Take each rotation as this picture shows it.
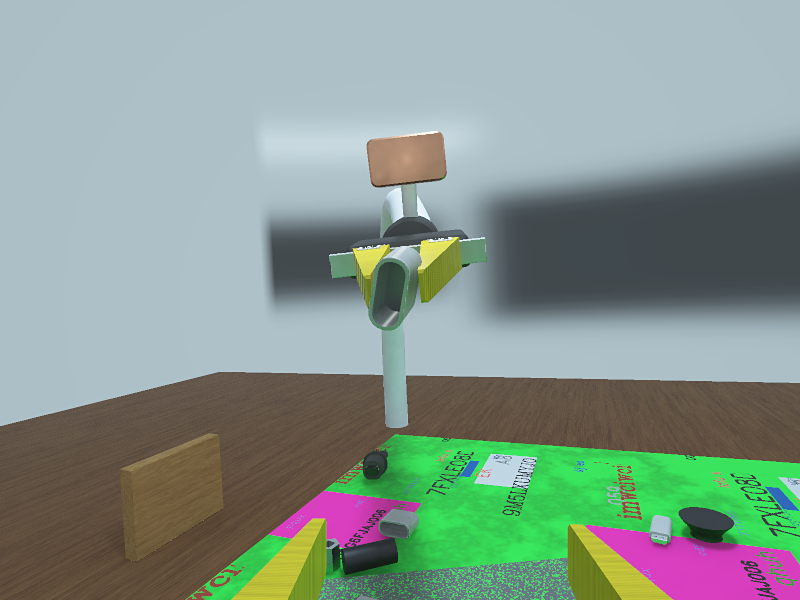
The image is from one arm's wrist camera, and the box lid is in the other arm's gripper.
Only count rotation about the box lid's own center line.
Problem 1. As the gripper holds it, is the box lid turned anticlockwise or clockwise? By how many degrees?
clockwise, 17 deg

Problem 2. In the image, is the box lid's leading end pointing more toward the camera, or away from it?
toward
